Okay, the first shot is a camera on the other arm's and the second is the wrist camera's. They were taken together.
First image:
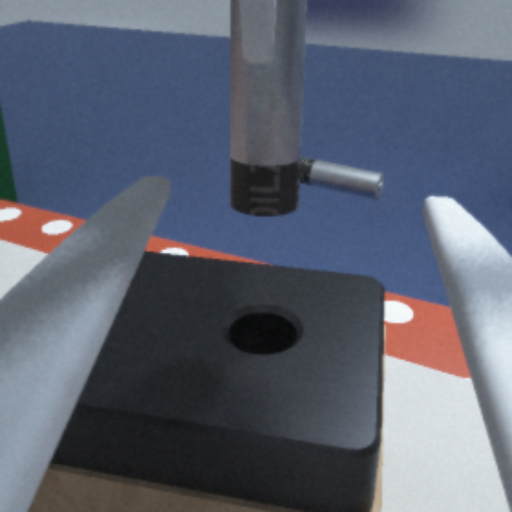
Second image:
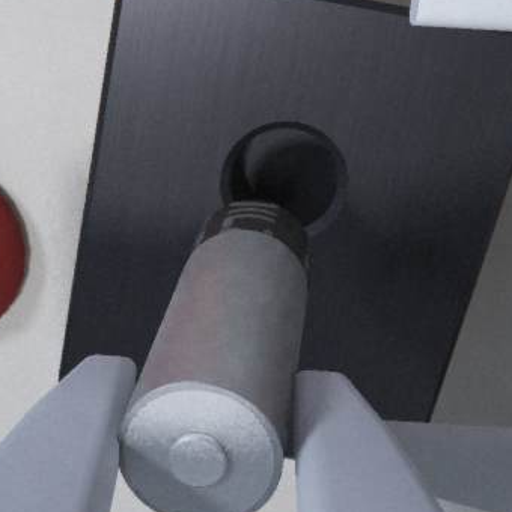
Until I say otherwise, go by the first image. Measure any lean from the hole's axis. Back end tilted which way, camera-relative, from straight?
Away from the camera.
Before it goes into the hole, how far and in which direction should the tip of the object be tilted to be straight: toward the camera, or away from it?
5° away from the camera
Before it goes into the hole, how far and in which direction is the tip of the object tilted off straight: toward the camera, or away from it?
5° toward the camera
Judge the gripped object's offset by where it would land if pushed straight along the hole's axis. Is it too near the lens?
No
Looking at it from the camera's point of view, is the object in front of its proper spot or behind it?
behind
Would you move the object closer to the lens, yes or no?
Yes
